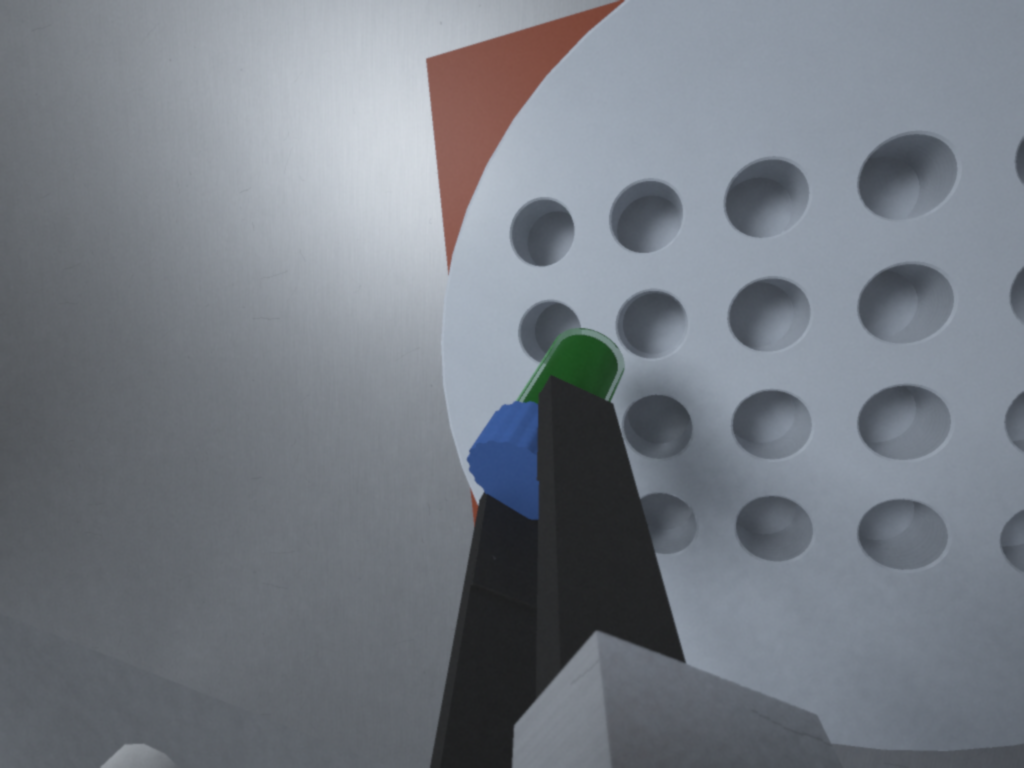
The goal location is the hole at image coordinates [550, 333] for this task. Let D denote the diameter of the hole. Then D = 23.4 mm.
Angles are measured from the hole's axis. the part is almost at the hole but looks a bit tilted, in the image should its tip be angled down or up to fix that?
its tip should be angled down.

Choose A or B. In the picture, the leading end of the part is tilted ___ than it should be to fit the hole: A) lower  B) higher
B

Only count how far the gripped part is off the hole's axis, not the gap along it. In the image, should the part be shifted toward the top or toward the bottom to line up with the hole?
Toward the top

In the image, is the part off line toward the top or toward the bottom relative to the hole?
Toward the bottom

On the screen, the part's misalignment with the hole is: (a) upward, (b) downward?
(b) downward

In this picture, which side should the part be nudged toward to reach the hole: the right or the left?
It should be nudged toward the left.

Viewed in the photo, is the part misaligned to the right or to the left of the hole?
Right

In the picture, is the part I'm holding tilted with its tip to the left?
No

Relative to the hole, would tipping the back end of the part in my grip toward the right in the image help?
Yes

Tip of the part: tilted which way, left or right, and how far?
11° to the right
